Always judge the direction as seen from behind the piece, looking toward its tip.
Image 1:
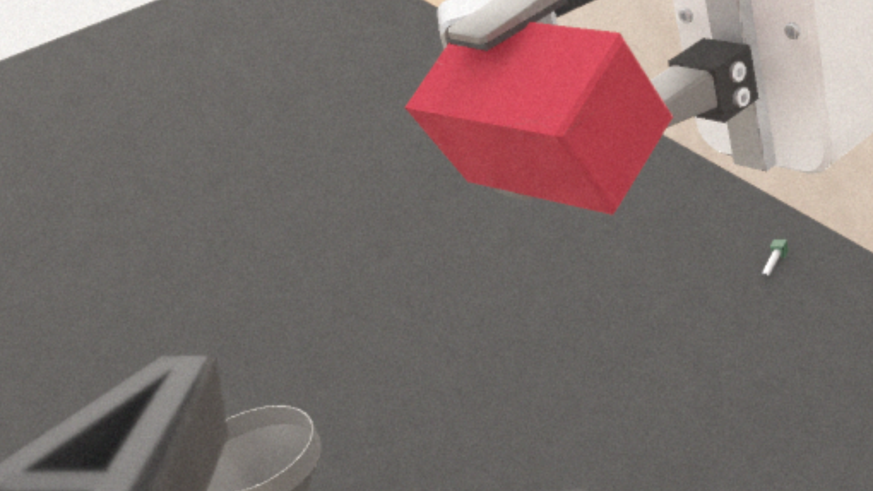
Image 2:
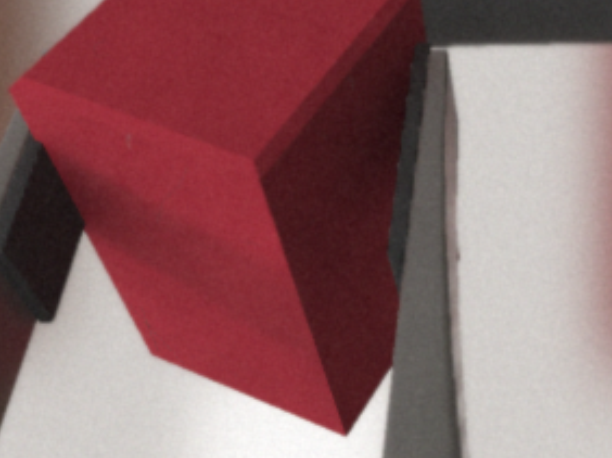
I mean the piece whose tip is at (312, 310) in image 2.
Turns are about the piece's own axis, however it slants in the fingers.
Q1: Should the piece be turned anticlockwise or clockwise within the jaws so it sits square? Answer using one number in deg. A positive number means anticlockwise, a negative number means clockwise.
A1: 24
